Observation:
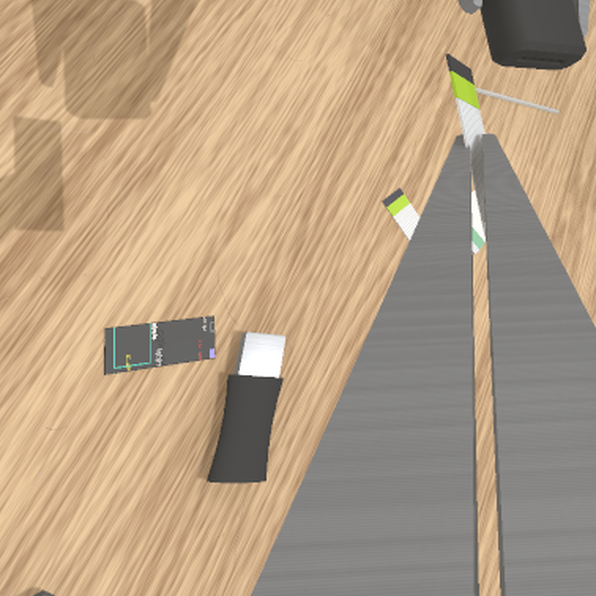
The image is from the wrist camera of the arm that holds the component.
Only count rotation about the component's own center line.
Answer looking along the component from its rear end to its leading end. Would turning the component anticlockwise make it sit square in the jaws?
no
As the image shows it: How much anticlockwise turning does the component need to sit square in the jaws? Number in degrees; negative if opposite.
-22
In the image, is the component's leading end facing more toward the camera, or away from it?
away
